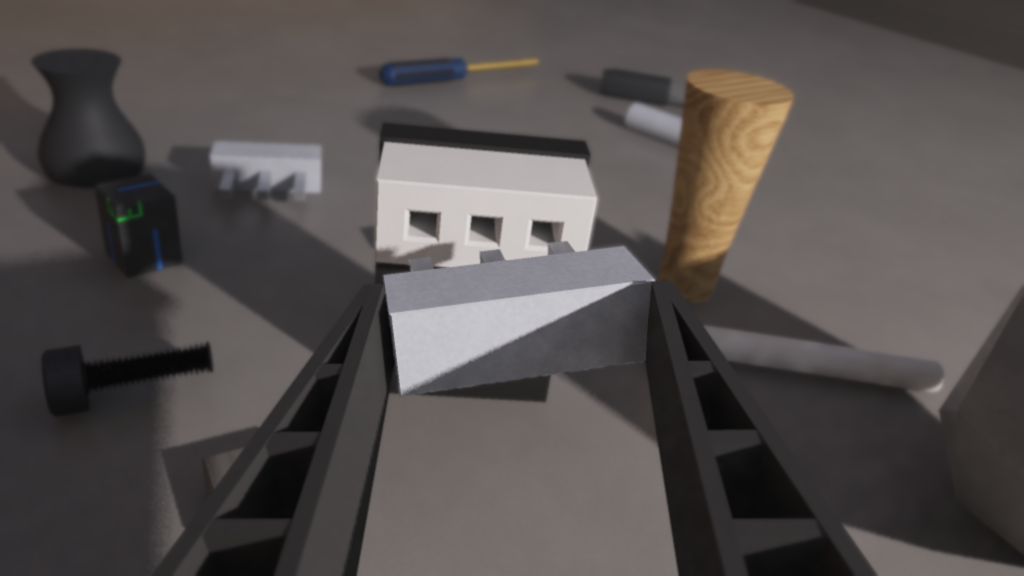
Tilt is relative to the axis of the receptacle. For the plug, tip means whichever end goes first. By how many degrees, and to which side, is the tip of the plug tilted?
9° to the left

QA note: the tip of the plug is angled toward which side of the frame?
Left

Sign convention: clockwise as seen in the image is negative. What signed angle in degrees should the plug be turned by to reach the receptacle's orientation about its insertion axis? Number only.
-8

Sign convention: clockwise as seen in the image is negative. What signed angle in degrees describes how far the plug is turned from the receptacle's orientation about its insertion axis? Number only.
8

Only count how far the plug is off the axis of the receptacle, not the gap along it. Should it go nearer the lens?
No

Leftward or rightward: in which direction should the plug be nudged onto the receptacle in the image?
Leftward

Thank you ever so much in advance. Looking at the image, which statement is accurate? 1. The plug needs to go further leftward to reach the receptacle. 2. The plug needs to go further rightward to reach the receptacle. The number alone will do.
1

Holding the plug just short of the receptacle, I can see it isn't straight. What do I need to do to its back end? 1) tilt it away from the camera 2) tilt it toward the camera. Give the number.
1
